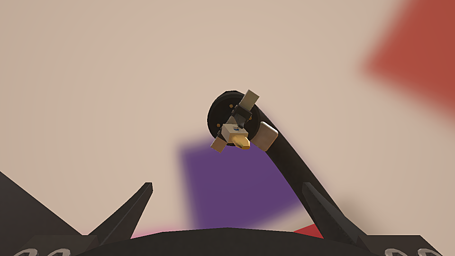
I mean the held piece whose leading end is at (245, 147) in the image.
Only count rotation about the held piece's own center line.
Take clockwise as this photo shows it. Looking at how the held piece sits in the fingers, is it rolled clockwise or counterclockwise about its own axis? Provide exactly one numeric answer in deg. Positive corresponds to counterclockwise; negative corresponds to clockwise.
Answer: +24.2
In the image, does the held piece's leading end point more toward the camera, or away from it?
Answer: toward
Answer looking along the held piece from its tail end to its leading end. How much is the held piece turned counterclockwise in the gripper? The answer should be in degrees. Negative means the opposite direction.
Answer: -24.2
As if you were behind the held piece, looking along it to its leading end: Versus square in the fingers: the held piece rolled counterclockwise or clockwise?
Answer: clockwise
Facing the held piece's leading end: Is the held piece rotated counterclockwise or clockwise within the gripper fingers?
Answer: counterclockwise
